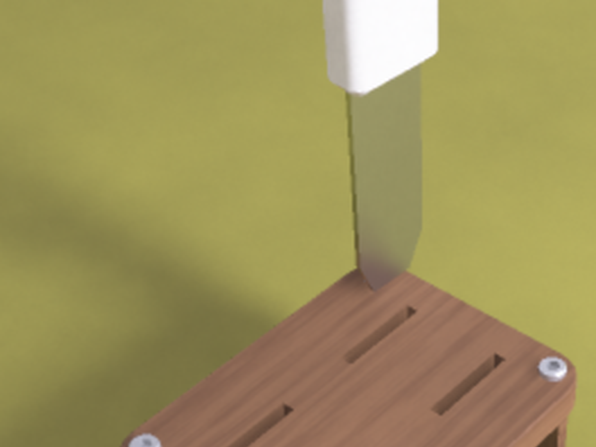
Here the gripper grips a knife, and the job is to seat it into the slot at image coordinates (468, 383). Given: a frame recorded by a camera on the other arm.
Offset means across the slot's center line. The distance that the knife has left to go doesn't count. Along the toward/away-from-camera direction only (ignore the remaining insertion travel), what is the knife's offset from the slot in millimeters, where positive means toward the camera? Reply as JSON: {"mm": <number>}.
{"mm": -29}
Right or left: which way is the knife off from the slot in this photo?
It's off to the left.
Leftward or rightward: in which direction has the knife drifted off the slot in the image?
Leftward
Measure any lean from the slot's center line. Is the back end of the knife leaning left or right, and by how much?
Right, 2°
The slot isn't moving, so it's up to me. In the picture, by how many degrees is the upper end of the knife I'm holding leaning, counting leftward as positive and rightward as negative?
-2°
